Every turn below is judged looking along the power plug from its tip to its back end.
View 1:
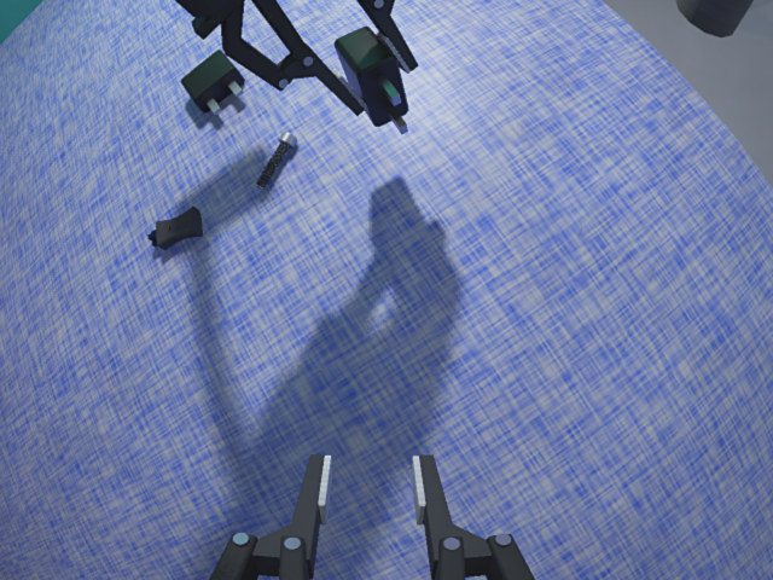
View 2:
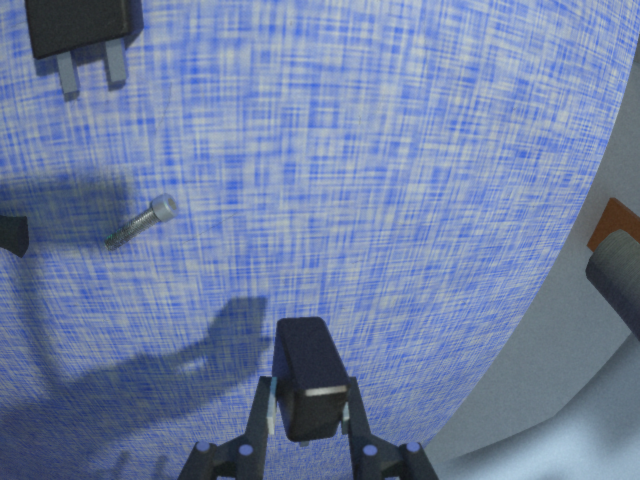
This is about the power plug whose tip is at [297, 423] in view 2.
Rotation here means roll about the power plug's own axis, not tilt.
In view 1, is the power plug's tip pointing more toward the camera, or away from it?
toward
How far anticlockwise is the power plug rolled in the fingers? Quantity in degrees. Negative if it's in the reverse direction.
-14
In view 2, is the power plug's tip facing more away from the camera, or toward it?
away
